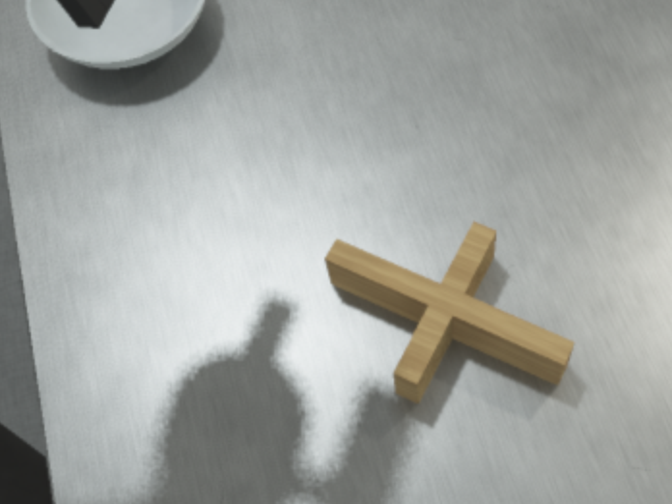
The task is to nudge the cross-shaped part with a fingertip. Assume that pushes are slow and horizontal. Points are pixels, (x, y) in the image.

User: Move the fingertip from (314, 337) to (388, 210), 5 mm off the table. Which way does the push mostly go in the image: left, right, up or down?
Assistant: up

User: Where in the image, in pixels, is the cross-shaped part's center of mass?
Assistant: (446, 311)

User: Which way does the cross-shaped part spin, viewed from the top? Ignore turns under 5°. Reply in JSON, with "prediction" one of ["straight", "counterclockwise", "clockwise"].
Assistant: {"prediction": "clockwise"}
